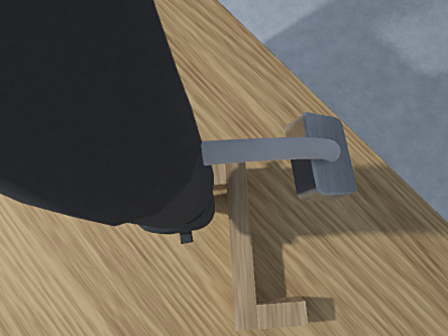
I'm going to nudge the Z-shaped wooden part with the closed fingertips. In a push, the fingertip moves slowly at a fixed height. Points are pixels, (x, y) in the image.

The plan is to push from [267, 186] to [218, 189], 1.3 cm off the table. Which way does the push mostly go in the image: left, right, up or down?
left

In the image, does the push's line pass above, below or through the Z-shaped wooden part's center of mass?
Above it

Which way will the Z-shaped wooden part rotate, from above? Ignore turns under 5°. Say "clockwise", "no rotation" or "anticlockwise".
anticlockwise
